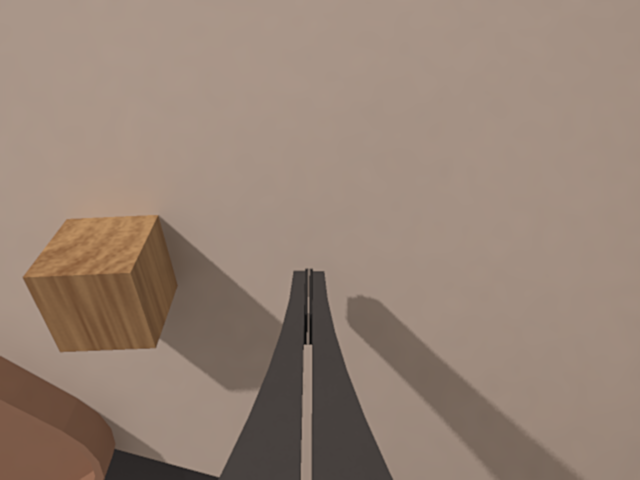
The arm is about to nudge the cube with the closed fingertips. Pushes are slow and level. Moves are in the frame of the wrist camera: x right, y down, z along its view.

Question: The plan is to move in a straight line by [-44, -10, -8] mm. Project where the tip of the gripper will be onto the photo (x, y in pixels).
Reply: [141, 247]

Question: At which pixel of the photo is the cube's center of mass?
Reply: [110, 282]

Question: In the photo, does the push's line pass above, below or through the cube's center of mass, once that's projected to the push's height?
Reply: Above it

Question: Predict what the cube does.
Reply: It slides, and turns counterclockwise by about 15° (seen from above).
